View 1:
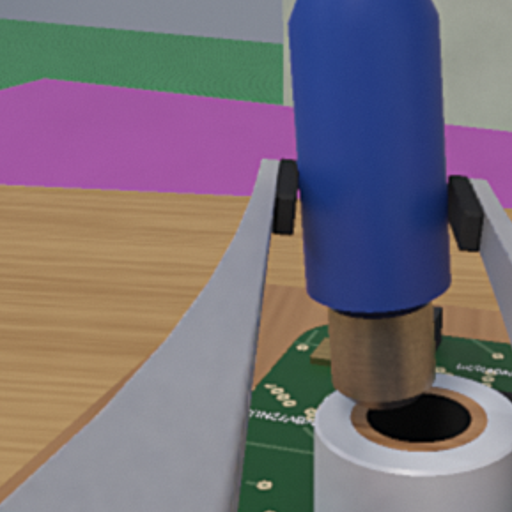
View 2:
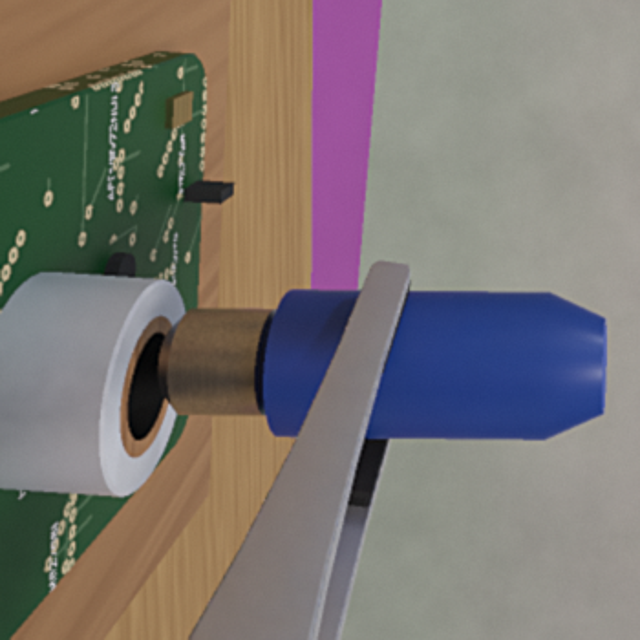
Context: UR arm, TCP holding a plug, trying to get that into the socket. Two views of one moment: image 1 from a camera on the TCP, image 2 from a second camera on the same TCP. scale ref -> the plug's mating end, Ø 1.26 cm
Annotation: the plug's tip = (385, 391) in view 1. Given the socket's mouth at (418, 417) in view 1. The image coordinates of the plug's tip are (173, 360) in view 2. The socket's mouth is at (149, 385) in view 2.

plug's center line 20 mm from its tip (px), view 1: (376, 235)
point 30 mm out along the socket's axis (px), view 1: (423, 181)
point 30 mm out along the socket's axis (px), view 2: (390, 401)
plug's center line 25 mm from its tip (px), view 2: (376, 363)
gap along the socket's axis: 3.4 mm
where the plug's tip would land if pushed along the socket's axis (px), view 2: (145, 358)
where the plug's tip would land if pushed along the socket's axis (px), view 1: (384, 417)
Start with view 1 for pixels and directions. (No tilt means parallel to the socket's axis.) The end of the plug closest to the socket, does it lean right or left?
It leans right.
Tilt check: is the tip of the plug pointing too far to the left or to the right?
right
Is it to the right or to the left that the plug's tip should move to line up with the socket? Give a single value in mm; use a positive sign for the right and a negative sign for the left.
4.2
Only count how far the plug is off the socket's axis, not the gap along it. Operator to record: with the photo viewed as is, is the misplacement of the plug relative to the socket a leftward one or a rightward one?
Leftward
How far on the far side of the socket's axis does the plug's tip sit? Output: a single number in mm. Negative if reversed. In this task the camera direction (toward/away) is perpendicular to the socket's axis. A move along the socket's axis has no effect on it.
-0.3
